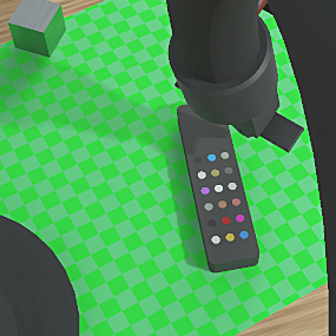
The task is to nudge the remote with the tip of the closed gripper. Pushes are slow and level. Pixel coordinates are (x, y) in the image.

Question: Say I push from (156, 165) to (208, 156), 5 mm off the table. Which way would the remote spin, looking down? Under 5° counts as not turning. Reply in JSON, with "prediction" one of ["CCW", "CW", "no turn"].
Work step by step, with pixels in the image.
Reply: In the image, it goes mostly right.
The center of mass is at (216, 181).
The push's line passes above the center of mass.
Pushing right, above the center of mass, turns it clockwise.
Answer: {"prediction": "CW"}
